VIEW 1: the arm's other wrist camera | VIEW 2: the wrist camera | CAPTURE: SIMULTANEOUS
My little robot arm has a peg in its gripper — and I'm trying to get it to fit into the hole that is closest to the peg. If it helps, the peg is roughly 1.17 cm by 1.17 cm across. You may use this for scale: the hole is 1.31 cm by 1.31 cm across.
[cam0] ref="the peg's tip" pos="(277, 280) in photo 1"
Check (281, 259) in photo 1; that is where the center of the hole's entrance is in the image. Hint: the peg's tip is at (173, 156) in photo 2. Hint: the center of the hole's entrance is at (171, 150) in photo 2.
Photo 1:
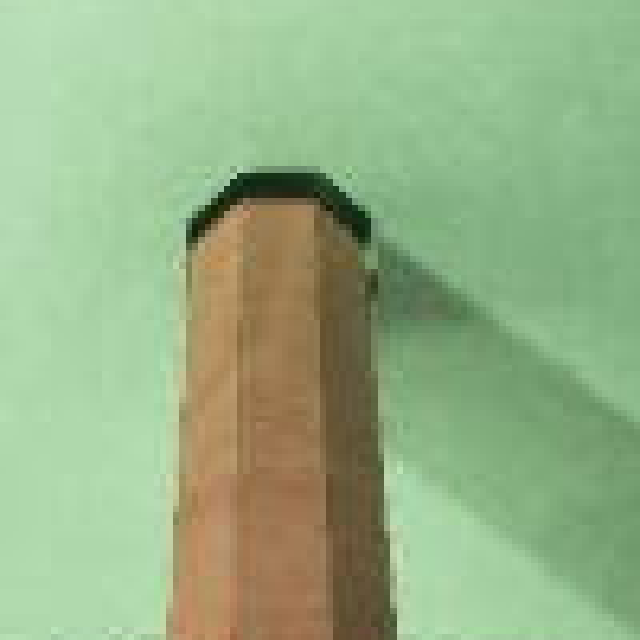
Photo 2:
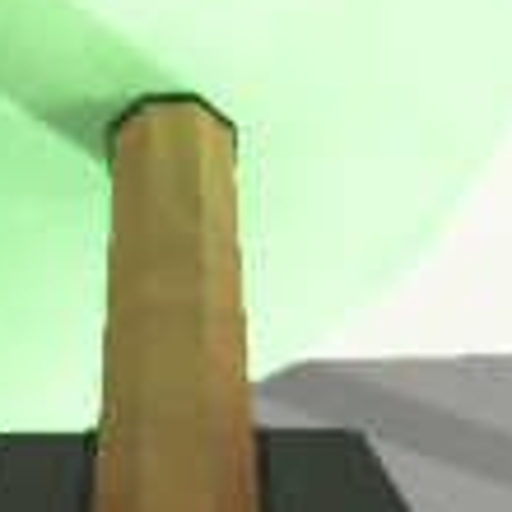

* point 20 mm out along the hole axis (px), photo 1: (283, 403)
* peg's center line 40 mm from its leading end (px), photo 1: (281, 617)
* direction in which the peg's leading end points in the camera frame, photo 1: [0.00, -0.27, 0.96]
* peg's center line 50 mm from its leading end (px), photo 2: (176, 467)
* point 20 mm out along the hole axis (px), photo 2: (171, 253)
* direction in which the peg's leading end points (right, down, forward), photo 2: [0.00, -0.32, 0.95]
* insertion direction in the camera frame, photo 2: [0.00, -0.32, 0.95]
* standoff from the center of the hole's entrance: 2.2 mm
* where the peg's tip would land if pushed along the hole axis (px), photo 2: (173, 145)
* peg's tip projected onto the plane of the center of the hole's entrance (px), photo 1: (277, 266)

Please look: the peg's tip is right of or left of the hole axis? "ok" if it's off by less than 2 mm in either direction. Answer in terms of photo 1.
ok

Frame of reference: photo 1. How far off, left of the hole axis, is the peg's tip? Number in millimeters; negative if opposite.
0.3
